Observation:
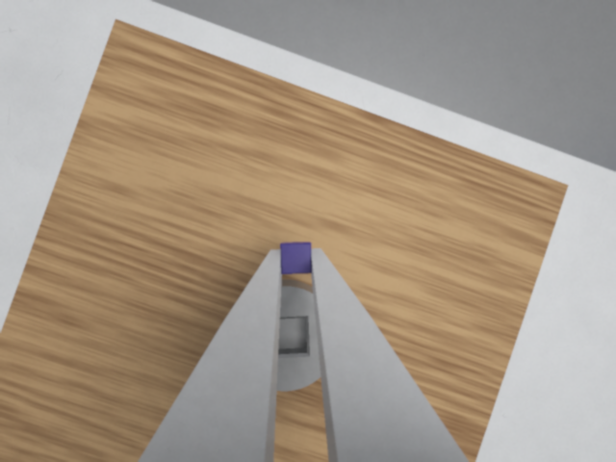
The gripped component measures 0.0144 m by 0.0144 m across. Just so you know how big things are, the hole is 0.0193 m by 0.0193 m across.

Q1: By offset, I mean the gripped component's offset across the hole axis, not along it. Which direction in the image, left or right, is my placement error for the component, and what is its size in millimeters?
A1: Right, 3.9 mm
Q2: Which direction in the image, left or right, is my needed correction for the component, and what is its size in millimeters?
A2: Left, 3.9 mm
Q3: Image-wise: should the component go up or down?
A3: Down
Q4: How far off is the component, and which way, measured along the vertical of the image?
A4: 44.6 mm toward the top
